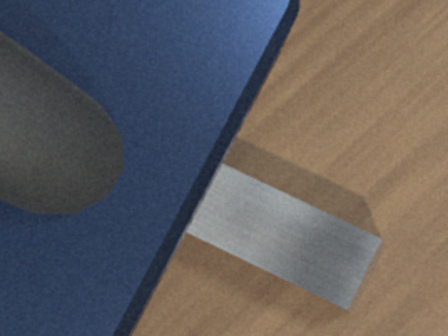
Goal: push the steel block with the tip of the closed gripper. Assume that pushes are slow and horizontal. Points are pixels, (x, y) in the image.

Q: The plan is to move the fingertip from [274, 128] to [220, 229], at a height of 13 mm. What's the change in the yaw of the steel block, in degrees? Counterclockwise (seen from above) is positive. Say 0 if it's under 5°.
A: 32

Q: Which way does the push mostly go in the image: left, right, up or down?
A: down
